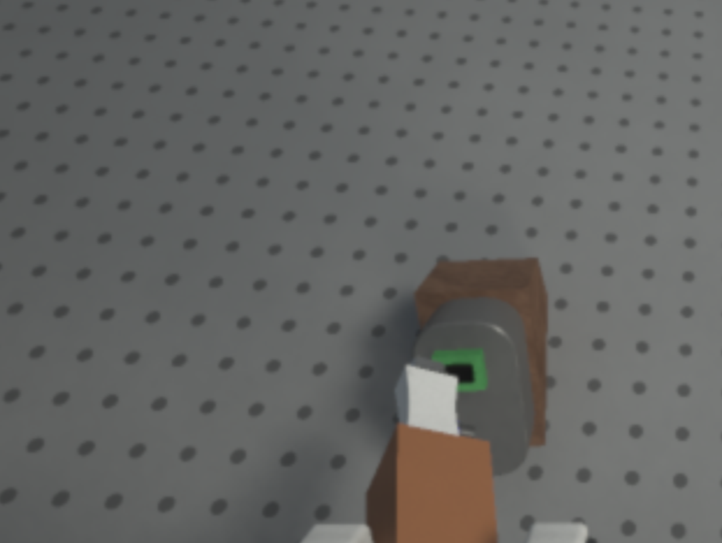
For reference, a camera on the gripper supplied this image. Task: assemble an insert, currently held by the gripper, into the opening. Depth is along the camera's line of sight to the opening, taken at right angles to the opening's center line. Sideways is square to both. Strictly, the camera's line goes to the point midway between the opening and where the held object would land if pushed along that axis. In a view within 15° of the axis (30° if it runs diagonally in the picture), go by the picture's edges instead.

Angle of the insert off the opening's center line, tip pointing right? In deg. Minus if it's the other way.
-15
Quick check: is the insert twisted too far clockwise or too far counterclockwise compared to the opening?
clockwise
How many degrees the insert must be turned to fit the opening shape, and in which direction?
30° counterclockwise
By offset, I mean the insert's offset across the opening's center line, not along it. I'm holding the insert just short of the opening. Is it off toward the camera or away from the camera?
It's off toward the camera.
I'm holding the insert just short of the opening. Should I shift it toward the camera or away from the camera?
I should shift it away from the camera.
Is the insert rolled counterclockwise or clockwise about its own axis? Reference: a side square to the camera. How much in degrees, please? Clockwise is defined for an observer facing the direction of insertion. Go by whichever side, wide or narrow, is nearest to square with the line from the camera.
21° clockwise
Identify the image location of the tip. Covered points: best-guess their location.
(426,368)
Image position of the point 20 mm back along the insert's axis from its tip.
(427,422)
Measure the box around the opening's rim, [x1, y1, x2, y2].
[441, 363, 474, 384]
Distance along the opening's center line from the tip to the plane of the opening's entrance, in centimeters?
1.42 cm
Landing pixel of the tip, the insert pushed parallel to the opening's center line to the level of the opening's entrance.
(442,339)
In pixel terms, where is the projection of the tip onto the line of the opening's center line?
(444,404)
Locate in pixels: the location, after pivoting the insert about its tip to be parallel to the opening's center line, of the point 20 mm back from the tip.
(397,418)
